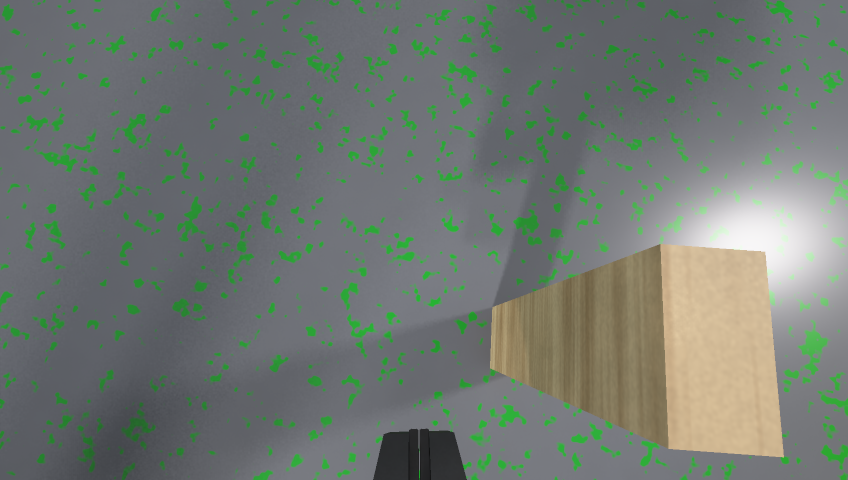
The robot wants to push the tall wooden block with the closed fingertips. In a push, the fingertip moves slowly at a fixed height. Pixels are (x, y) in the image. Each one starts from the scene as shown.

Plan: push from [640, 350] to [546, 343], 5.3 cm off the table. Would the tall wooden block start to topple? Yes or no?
Yes

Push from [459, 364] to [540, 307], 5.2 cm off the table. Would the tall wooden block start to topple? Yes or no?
Yes
